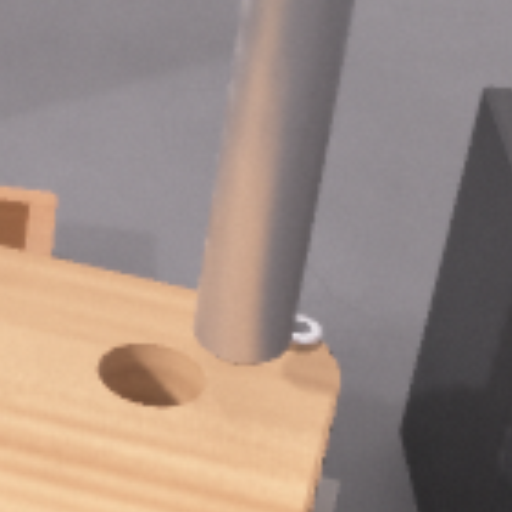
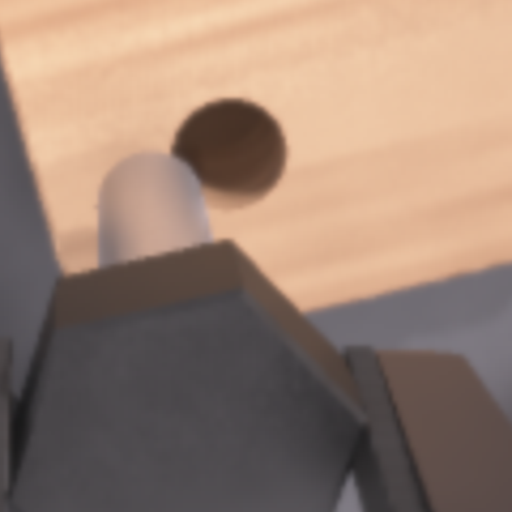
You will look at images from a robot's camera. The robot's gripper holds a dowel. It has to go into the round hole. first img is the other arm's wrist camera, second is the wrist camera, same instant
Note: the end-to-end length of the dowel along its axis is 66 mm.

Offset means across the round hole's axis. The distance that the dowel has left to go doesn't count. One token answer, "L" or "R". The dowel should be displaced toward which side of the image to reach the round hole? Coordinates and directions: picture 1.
L
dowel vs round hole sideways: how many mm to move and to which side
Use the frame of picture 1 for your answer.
8.1 mm, left
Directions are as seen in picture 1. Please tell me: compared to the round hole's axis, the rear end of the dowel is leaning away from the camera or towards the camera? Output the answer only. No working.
Towards
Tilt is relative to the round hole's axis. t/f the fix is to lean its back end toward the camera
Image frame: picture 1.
false
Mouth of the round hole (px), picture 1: [151, 374]
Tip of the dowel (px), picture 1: [240, 343]
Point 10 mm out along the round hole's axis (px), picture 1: [165, 292]
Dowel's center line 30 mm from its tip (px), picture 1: [283, 87]
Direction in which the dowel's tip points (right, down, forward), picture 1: [-0.07, 0.81, 0.59]
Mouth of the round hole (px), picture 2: [228, 154]
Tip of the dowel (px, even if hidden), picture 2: [149, 200]
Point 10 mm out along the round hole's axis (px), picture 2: [237, 188]
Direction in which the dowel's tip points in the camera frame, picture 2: [0.04, -0.36, 0.93]
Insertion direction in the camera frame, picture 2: [0.03, -0.43, 0.90]
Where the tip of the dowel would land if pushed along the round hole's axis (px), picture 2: [147, 180]
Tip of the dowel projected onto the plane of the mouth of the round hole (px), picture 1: [231, 390]
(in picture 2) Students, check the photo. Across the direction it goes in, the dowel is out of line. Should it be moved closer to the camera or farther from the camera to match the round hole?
Closer
